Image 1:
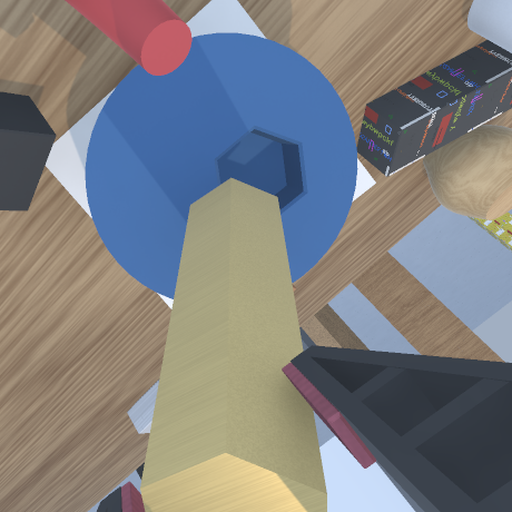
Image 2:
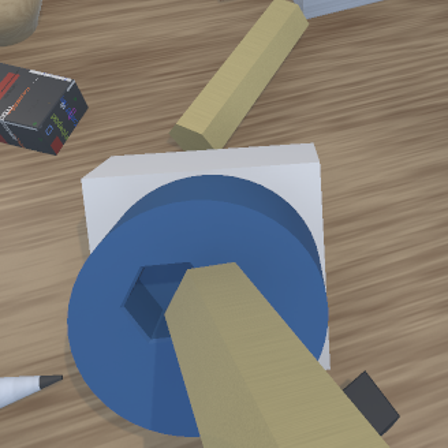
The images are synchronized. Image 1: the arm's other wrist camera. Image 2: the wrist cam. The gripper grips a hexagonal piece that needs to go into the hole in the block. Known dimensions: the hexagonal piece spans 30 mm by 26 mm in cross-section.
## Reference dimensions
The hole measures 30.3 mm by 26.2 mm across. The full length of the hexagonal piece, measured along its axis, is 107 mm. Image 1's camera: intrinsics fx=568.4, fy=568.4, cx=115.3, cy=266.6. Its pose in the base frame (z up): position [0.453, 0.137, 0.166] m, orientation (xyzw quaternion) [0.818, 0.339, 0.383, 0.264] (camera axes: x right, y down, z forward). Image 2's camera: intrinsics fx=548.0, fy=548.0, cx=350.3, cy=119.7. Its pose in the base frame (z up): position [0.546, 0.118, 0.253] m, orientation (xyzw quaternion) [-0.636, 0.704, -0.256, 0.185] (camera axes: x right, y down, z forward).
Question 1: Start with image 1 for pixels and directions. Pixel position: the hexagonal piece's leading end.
(235, 223)
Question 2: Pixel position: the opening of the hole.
(261, 176)
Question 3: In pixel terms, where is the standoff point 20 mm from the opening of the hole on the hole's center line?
(276, 181)
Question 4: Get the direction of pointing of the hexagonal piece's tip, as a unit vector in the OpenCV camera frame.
[0.18, -0.48, 0.86]
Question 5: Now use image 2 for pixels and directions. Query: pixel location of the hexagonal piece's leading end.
(213, 305)
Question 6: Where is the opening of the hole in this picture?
(169, 303)
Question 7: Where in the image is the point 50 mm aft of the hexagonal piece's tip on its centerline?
(251, 375)
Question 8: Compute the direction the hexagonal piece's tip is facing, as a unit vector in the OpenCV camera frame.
[-0.41, -0.03, 0.91]
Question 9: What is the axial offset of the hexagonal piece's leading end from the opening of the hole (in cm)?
1.24 cm
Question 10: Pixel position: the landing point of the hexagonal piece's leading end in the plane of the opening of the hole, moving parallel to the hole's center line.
(217, 287)
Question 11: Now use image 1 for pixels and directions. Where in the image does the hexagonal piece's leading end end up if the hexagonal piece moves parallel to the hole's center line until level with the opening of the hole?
(228, 217)
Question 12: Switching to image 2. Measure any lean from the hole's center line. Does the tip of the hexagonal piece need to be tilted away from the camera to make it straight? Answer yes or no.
no
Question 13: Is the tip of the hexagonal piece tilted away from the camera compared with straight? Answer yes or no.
yes
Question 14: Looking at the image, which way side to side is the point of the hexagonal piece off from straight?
Left
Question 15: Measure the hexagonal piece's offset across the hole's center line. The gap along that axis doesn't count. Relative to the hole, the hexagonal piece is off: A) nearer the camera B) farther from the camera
A
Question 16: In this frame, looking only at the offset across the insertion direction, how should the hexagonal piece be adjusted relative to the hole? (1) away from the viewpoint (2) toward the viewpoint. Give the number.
1
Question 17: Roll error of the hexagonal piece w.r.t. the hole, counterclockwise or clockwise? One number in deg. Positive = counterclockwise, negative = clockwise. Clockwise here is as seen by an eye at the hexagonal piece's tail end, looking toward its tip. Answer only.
-2
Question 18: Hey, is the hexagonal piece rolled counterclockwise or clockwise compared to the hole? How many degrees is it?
Clockwise, 2°
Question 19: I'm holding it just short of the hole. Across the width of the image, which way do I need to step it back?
To the left.
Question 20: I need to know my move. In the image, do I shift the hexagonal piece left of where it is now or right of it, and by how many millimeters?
Left of it, 14.0 mm
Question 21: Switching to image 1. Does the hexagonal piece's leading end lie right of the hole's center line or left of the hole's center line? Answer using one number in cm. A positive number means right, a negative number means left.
-1.00
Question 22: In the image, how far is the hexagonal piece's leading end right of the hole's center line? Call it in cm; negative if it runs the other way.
-1.00
